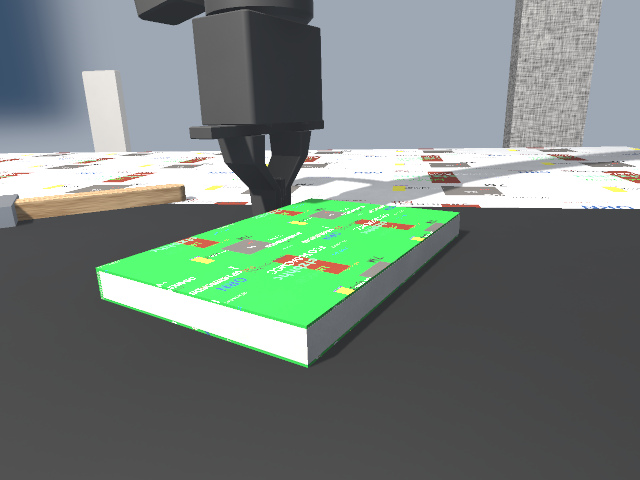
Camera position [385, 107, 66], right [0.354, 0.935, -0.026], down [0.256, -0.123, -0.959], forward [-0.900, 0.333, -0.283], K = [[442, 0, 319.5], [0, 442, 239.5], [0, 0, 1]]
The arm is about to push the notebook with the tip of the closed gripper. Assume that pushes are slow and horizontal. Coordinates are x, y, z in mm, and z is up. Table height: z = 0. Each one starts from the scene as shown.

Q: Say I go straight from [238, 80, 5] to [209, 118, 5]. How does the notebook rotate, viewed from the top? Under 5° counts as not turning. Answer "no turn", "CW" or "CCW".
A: CW

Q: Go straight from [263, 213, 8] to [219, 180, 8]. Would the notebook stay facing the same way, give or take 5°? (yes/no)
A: yes

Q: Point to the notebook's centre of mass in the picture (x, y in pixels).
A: [310, 248]

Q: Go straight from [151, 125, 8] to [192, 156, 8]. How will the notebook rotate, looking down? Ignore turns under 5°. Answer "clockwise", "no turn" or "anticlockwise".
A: no turn

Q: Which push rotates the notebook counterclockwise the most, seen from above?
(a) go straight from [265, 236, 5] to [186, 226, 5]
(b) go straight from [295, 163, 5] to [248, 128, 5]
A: (a)

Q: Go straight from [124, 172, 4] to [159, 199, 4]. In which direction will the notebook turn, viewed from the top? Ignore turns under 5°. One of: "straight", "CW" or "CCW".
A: CW

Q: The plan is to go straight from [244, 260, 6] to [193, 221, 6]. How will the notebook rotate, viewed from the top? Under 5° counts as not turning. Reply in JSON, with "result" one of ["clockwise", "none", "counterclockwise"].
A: {"result": "counterclockwise"}

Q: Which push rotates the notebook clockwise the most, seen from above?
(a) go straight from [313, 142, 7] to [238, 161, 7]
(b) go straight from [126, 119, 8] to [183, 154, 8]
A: (a)

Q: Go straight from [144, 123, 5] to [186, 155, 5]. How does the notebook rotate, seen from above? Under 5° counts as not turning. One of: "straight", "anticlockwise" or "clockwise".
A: straight

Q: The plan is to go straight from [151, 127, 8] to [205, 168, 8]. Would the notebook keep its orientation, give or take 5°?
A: Yes.

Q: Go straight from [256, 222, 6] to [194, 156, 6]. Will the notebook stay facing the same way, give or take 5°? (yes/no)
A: yes
